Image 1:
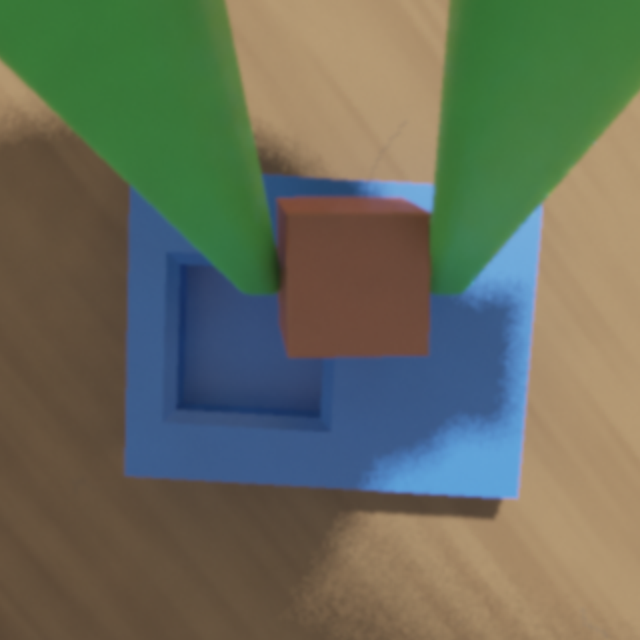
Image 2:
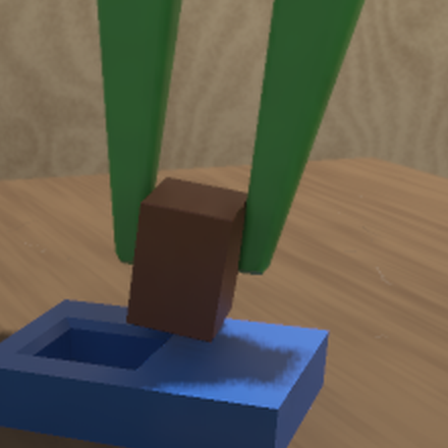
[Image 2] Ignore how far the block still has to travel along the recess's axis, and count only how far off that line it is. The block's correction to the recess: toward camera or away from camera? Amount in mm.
Toward camera, 9 mm.
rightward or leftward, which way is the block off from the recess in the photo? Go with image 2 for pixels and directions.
rightward
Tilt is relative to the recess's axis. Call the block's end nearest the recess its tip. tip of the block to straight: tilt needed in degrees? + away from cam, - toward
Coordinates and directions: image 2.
-7°
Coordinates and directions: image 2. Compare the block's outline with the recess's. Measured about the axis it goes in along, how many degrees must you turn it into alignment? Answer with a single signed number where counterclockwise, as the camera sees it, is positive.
-3 degrees
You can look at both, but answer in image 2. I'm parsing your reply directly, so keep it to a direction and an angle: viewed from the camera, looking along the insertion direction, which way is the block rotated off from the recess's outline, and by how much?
counterclockwise 3°
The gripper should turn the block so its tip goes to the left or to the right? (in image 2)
So the tip goes to the right.
